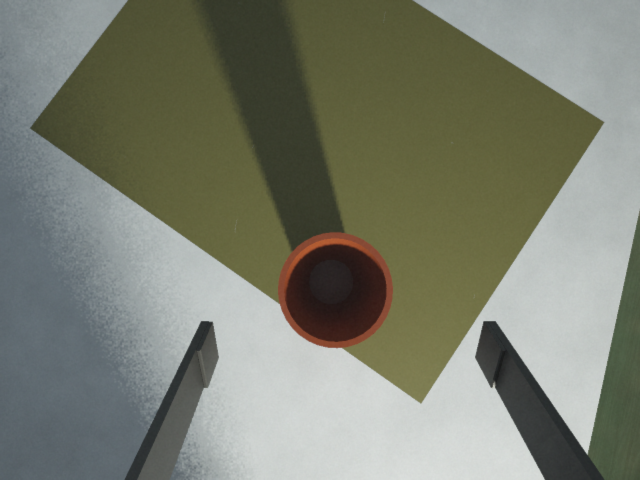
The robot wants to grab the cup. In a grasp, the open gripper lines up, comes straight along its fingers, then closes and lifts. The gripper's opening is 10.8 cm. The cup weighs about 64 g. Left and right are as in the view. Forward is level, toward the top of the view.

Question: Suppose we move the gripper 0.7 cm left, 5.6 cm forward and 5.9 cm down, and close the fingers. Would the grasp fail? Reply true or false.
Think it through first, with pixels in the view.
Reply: Open fingertips: (237, 222) and (420, 221)
Their height above the table: 10.8 cm
Way in: clear.
The fingers overlap it by 1.3 cm from their tips.
They meet a corner or a slope.
That's too steep for friction to hold.
Answer: true

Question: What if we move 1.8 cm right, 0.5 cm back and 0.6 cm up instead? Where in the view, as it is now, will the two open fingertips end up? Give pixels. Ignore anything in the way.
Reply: (256, 356) and (531, 356)

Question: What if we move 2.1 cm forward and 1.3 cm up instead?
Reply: (207, 291) and (491, 291)

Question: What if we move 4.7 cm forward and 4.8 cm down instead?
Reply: (243, 236) and (438, 235)
